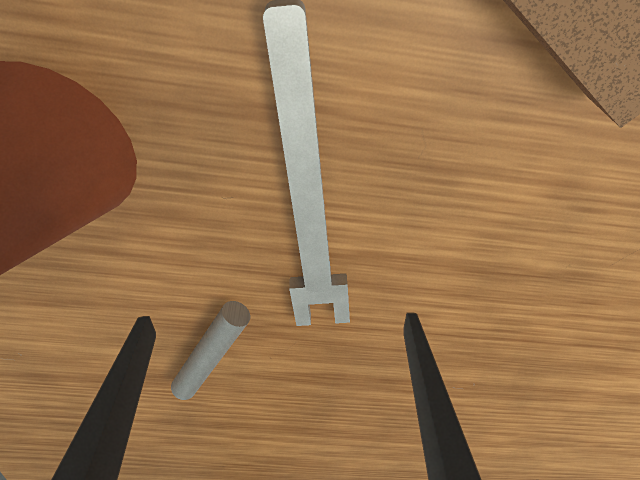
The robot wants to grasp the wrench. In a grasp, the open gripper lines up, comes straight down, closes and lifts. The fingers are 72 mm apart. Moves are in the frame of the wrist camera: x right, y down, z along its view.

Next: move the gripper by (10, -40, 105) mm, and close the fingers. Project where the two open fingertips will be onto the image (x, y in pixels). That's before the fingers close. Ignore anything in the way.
(247, 208) and (385, 207)

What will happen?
It's held firmly, and lifts cleanly.

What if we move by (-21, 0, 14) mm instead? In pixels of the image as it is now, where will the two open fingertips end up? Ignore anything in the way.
(103, 316) and (332, 313)

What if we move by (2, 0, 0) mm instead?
(159, 324) and (411, 320)
